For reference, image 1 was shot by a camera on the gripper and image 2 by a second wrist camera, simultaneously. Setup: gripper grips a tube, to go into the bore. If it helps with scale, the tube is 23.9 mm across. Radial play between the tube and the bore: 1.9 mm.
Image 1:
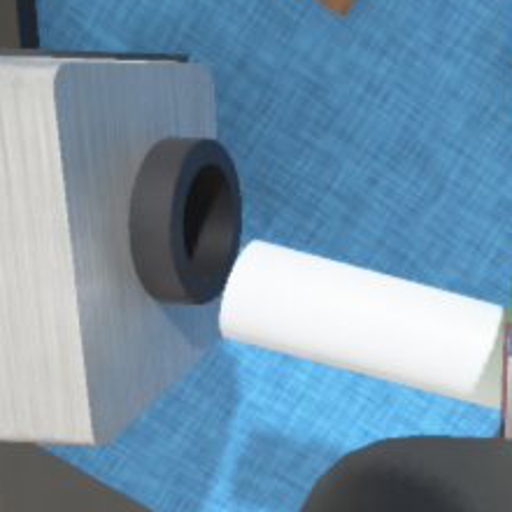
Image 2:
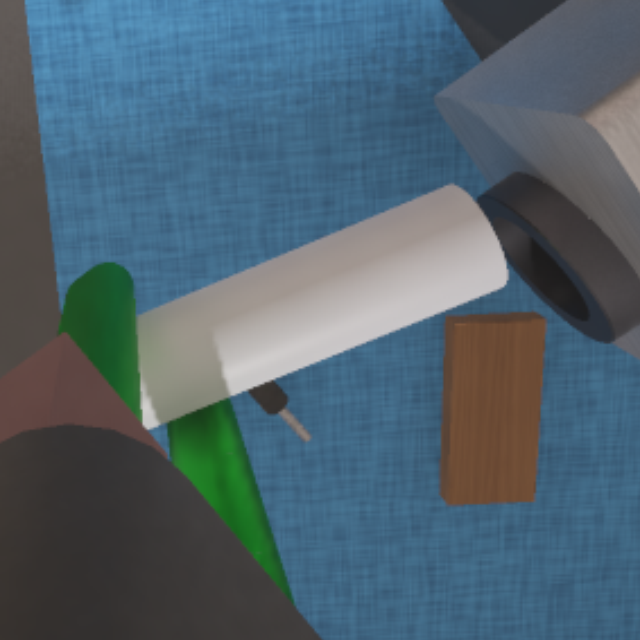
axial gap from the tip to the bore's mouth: 0.0076 m
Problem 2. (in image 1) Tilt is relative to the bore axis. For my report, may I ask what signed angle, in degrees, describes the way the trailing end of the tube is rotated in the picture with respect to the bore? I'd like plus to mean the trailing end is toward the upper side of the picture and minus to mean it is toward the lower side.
-13°
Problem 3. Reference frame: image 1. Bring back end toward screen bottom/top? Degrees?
Toward screen top, 13°
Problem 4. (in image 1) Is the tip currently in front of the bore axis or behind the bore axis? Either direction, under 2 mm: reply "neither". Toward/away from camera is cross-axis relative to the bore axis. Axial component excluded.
behind
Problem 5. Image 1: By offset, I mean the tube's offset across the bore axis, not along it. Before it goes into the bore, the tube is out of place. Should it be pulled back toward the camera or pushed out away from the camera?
Pulled back
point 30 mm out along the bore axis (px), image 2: (420, 346)
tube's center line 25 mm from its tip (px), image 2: (362, 281)
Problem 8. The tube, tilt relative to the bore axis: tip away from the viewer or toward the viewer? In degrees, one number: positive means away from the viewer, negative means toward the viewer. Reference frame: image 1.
-4
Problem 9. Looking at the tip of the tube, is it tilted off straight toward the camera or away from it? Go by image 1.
Toward
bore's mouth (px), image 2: (538, 268)
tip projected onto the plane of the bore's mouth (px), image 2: (505, 214)
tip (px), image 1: (242, 288)
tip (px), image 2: (474, 235)
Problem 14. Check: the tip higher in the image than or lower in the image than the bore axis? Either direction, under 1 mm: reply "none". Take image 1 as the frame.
lower
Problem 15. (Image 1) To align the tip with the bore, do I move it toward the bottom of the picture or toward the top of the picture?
up
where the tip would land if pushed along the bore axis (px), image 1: (211, 287)
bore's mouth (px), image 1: (210, 221)
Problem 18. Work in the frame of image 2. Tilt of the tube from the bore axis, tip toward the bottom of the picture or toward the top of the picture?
down
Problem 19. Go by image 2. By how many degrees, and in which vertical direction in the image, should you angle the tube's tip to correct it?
12° up
